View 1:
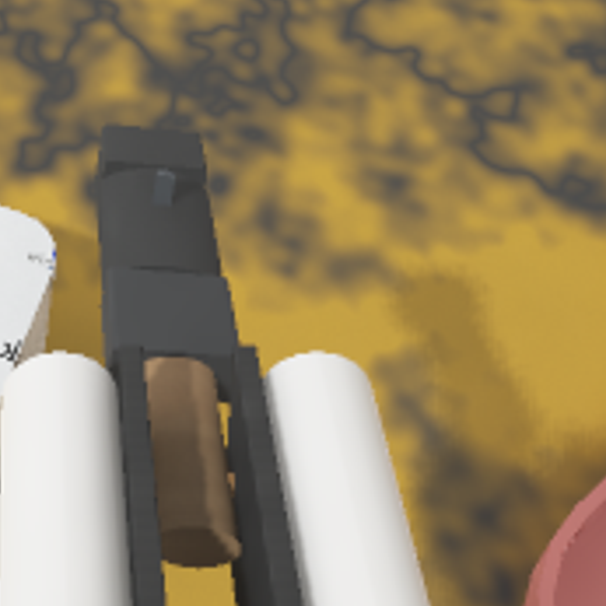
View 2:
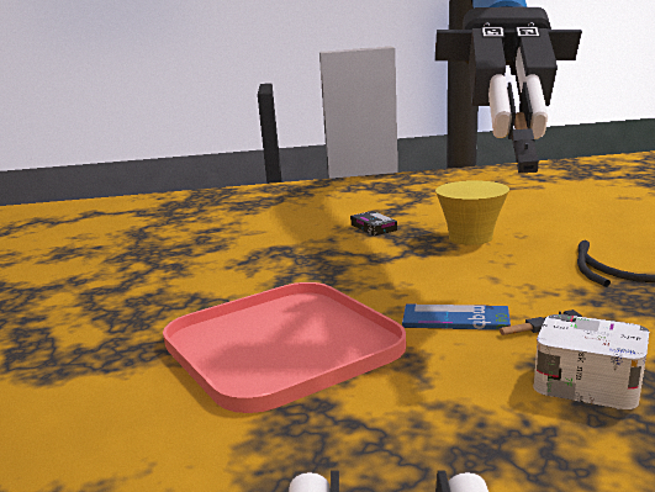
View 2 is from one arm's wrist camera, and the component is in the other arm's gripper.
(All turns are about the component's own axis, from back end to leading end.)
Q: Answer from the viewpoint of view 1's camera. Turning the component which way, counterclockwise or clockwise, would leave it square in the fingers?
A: counterclockwise
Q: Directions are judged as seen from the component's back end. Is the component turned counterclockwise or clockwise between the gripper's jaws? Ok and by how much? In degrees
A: clockwise, 6 deg
